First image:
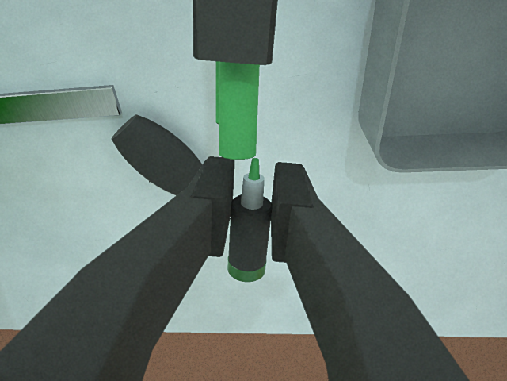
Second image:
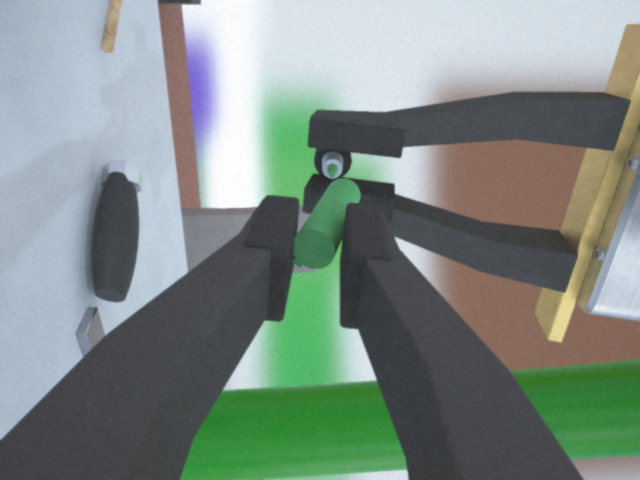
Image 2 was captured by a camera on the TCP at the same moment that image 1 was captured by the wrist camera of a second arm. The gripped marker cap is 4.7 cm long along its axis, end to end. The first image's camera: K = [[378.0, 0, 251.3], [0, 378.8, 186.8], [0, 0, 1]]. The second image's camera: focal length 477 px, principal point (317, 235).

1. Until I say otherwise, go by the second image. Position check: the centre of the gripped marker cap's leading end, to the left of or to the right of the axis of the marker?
Right
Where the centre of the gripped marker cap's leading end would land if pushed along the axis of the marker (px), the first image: (236, 164)
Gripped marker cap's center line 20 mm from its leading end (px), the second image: (332, 214)

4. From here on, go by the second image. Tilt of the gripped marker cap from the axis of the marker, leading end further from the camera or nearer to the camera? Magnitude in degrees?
1.3° nearer

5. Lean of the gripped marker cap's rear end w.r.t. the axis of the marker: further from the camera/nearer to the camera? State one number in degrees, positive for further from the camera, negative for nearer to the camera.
1.3
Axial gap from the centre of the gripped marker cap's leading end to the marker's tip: 3.5 mm
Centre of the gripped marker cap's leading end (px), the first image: (237, 154)
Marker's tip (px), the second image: (332, 174)

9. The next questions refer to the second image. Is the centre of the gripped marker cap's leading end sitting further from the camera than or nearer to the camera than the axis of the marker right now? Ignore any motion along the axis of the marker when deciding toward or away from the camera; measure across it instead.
Further
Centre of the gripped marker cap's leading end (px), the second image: (343, 194)
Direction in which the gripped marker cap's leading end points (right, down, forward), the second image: [0.23, -0.41, 0.88]

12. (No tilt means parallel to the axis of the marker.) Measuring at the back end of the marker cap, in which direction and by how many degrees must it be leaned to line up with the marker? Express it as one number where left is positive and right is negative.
-11.0°
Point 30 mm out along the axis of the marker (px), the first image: (262, 72)
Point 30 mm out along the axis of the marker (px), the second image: (330, 201)
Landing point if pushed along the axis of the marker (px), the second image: (343, 191)
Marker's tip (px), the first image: (255, 159)

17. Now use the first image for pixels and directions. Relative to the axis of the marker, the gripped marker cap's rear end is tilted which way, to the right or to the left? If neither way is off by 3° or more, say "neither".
neither

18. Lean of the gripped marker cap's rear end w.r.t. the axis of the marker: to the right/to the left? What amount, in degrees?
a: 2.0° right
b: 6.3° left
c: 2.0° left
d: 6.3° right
c
